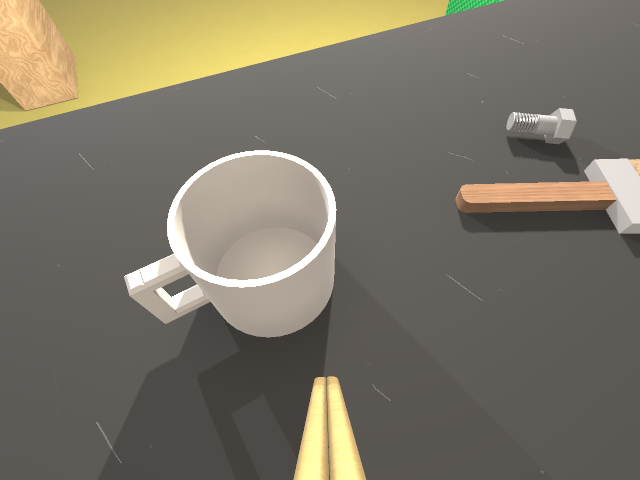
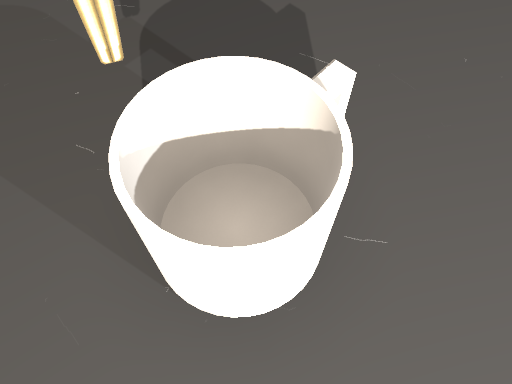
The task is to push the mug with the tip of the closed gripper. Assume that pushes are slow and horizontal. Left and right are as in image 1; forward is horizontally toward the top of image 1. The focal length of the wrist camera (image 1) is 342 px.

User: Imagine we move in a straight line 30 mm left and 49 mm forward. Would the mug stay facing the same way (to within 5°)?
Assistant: Yes.

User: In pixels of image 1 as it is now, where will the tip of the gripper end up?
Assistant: (268, 279)

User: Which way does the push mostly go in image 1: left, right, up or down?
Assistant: up

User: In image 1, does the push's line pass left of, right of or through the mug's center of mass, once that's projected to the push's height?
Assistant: Through it

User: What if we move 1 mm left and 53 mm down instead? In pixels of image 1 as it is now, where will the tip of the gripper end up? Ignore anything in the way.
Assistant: (325, 397)

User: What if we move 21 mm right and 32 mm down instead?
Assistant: (366, 391)

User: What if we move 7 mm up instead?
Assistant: (326, 378)

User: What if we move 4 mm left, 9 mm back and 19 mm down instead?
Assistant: (317, 407)
